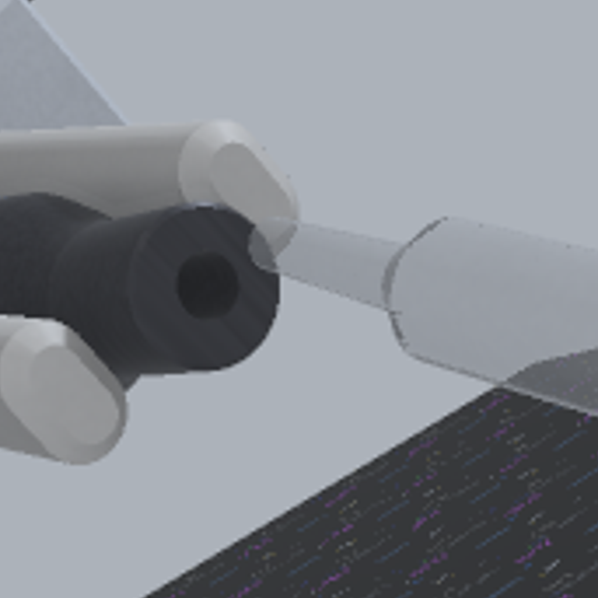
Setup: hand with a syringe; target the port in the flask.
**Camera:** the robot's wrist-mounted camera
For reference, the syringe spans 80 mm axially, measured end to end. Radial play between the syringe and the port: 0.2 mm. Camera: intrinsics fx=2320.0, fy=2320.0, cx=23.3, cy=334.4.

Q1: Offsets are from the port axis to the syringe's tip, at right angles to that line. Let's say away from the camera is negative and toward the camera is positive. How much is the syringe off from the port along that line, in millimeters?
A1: -3.3 mm
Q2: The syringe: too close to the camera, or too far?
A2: Too far
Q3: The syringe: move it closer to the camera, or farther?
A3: Closer
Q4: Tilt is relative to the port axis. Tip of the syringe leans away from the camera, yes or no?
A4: No
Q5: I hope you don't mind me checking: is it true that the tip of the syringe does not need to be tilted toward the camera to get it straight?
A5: Yes
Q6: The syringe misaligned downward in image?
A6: No
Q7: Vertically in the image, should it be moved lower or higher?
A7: Lower
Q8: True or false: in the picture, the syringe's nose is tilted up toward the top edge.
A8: True
